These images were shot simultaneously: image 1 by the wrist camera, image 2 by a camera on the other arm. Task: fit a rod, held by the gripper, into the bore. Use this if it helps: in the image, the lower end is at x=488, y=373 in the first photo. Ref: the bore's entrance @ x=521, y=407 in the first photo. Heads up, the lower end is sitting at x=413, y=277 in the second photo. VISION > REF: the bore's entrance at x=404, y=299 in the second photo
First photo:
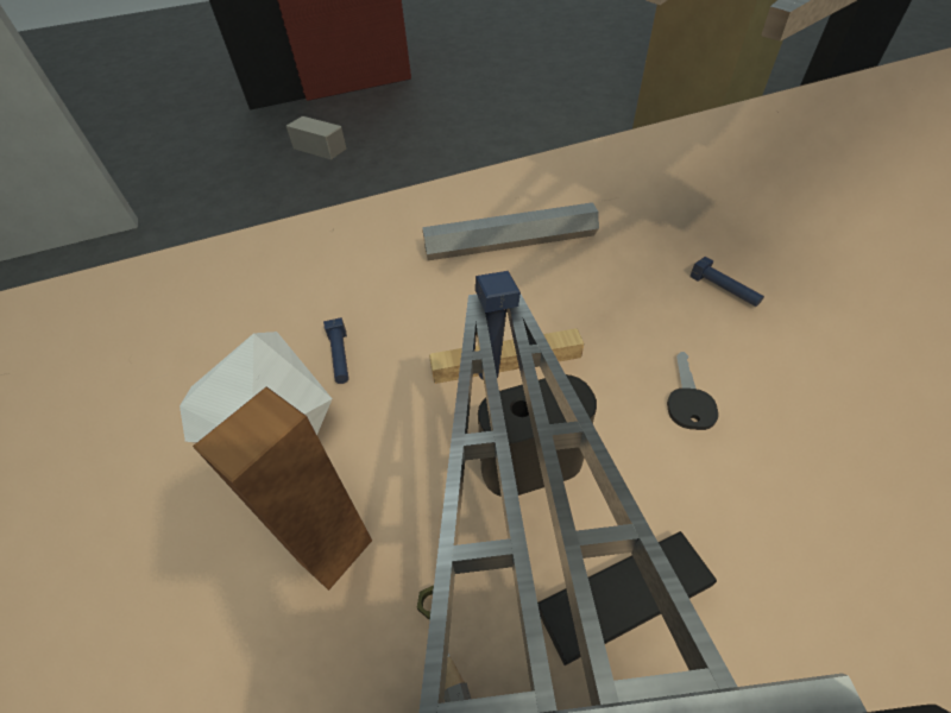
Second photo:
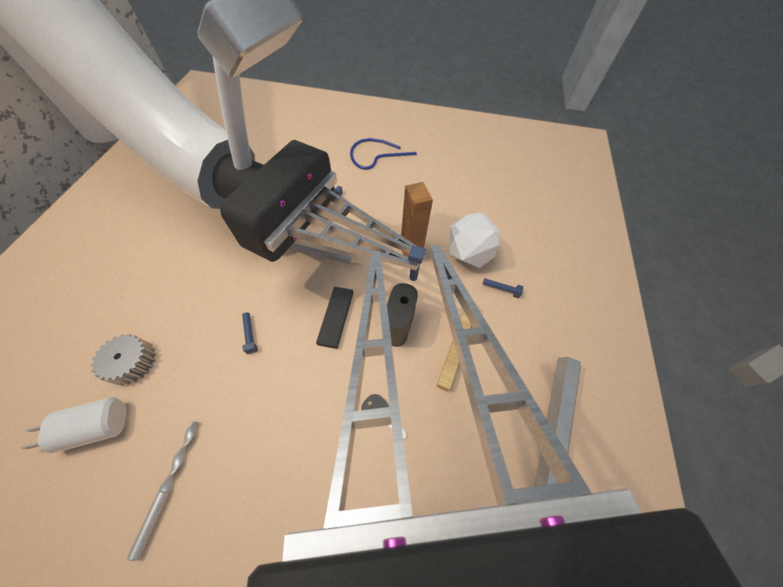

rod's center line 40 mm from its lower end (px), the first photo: x=497, y=283
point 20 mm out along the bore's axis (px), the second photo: x=405, y=288
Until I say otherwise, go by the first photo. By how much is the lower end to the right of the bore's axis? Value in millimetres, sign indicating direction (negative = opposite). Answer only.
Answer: -12
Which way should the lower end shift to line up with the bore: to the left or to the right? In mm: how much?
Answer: right, 12 mm
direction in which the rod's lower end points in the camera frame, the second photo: [0.00, 0.42, 0.91]
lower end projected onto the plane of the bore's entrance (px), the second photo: x=411, y=289
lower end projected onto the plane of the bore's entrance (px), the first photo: x=489, y=409
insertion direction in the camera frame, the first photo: [0.05, 0.65, 0.76]
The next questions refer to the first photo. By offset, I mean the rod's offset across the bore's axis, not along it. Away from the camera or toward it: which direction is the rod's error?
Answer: Toward the camera.
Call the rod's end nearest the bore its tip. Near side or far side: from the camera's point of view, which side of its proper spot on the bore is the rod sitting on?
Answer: Near side
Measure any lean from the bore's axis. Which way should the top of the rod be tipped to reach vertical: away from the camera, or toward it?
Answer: toward
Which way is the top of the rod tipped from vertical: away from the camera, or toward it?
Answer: away
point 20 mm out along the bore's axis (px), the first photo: x=523, y=374
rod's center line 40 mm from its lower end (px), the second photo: x=417, y=252
